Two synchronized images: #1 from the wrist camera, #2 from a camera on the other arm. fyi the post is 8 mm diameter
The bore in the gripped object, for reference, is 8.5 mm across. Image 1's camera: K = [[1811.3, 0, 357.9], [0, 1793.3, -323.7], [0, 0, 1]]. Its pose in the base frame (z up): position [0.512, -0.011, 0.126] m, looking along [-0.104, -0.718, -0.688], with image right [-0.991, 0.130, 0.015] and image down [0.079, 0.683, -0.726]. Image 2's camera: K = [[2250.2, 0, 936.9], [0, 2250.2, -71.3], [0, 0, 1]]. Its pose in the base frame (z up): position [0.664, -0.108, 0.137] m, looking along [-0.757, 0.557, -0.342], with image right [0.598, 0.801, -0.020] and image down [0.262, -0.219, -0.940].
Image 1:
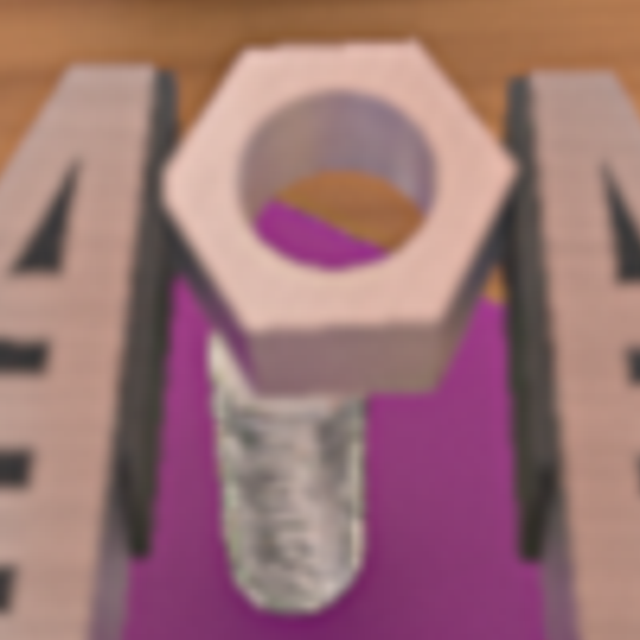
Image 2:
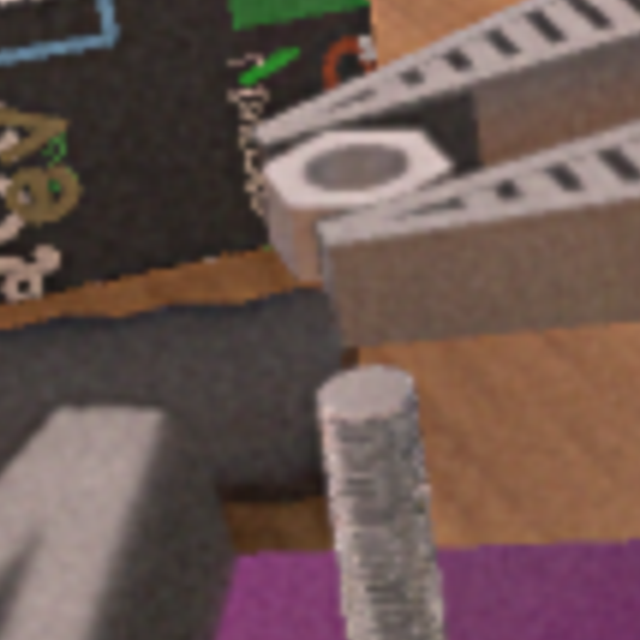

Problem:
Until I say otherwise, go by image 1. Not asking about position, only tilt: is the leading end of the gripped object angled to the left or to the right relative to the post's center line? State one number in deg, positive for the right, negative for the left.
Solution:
1.8
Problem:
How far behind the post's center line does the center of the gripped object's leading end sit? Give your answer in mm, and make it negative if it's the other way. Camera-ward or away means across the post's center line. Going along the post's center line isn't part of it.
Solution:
-1.7
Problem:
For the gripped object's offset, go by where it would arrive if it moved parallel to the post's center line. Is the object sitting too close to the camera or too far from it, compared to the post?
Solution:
Too close
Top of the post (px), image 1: [289, 343]
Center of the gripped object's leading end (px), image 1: [340, 256]
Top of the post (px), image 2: [366, 389]
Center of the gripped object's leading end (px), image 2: [363, 243]
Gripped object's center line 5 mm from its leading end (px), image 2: [358, 187]
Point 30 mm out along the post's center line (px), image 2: [324, 46]
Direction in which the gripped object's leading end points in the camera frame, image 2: [-0.01, 0.93, 0.36]
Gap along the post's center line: 11.7 mm
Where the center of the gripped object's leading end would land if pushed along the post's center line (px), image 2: [378, 370]
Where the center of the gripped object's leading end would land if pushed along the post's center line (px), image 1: [338, 376]
